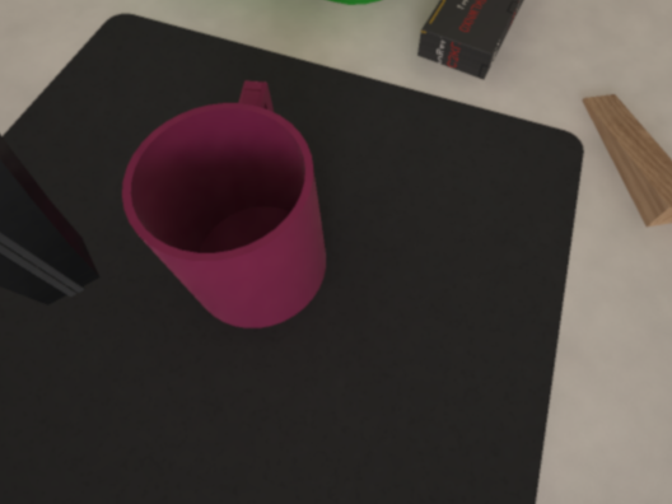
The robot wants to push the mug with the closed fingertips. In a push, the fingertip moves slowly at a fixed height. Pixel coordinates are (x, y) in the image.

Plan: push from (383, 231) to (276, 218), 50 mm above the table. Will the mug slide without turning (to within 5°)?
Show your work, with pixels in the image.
In the image, it goes mostly left.
The center of mass is at (248, 221). Projected to the push's height, it's at (245, 216).
The push's line passes through the center of mass.
Pushing left, through the center of mass, slides it with almost no turn.
Answer: Yes
